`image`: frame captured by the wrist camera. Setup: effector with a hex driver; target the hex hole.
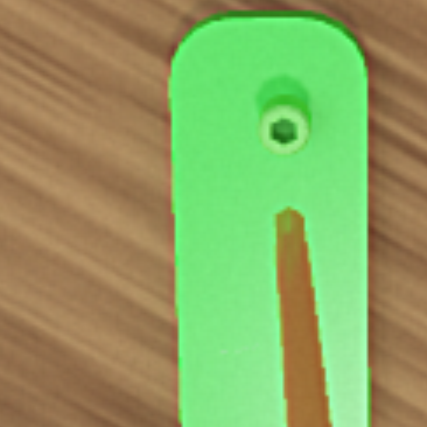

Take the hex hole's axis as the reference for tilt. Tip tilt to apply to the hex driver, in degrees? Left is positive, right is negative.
-3°
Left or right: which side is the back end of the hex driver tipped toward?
Right
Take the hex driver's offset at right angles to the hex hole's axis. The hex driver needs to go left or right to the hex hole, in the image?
Left
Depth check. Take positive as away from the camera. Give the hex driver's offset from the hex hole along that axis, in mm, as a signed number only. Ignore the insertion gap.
-4.5
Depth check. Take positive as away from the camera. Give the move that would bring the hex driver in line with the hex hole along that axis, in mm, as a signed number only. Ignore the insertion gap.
+4.5
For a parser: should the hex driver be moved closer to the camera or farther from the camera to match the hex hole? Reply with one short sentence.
It should be moved farther from the camera.
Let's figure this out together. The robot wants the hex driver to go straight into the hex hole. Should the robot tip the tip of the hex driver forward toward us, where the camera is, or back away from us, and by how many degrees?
Forward toward us, 6 degrees.
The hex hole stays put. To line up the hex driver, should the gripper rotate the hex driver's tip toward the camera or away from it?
Rotate the tip 6° toward the camera.
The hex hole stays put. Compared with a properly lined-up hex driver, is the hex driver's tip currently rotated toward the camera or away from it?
The tip is rotated 6° away from the camera.
